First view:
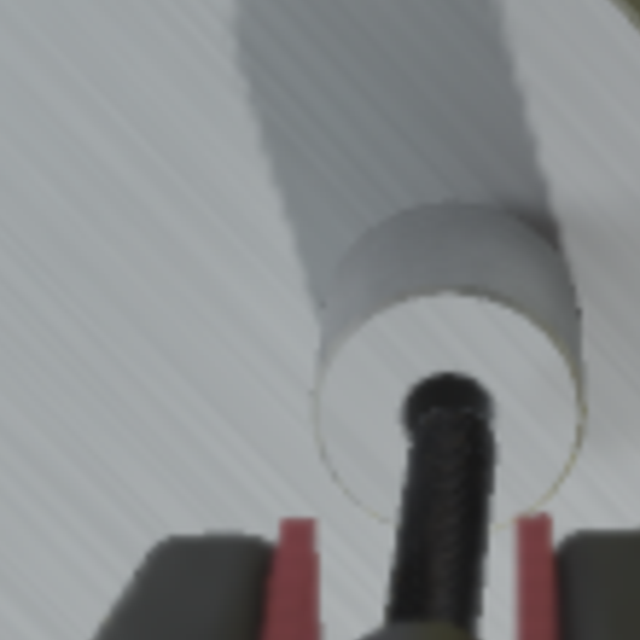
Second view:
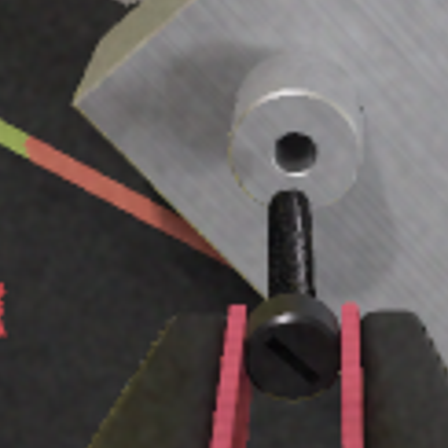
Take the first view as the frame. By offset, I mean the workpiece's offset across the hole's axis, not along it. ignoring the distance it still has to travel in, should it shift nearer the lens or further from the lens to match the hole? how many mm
further from the lens, 2 mm

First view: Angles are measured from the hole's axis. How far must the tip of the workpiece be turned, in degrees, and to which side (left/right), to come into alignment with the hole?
2 degrees, left

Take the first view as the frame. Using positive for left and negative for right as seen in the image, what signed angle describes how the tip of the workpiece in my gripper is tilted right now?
-2°

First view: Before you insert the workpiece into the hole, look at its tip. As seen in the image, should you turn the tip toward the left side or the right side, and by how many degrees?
The left side, 2 degrees
